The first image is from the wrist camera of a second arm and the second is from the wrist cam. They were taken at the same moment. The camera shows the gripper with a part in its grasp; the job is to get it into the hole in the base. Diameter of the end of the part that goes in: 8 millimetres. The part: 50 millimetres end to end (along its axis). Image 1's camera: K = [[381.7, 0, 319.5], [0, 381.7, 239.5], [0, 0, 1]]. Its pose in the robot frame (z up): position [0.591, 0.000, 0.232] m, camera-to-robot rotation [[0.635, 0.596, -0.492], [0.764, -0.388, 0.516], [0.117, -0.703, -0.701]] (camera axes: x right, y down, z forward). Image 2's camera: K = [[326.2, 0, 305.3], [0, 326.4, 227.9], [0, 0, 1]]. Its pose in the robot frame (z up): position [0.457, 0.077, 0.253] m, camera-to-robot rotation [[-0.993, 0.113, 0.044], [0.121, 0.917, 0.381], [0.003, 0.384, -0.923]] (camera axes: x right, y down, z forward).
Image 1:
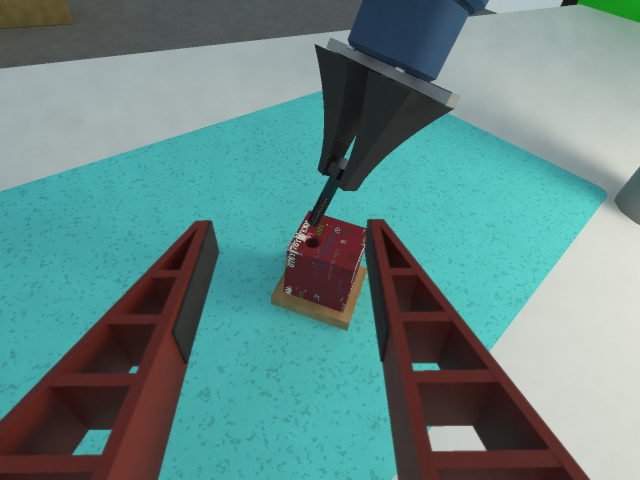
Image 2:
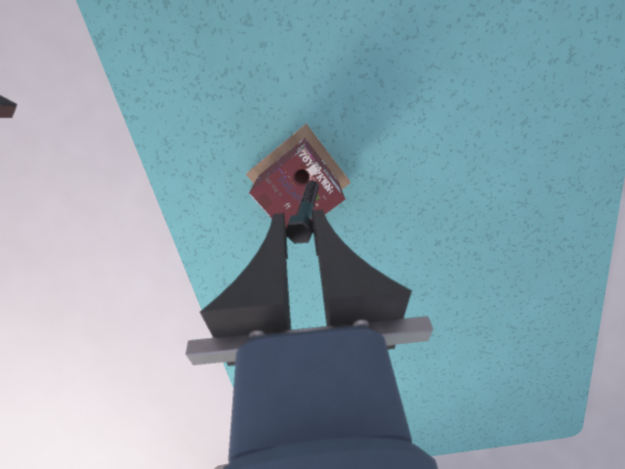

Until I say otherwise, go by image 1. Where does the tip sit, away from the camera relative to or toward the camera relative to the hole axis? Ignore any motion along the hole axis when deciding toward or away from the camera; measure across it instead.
away
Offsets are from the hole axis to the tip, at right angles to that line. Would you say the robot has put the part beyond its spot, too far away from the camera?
Yes
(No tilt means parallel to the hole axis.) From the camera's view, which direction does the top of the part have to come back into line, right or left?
Left
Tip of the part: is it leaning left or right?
Left.
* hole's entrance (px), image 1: (312, 241)
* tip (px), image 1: (312, 222)
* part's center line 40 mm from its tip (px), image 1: (336, 176)
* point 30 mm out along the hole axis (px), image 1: (317, 206)
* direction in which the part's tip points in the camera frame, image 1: [-0.36, 0.64, 0.67]
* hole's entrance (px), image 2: (302, 177)
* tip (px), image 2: (312, 186)
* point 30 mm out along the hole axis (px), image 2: (301, 190)
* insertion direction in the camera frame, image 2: [0.00, -0.38, 0.92]
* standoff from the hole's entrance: 10.2 mm
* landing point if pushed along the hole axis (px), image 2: (312, 181)
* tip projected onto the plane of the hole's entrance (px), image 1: (311, 233)
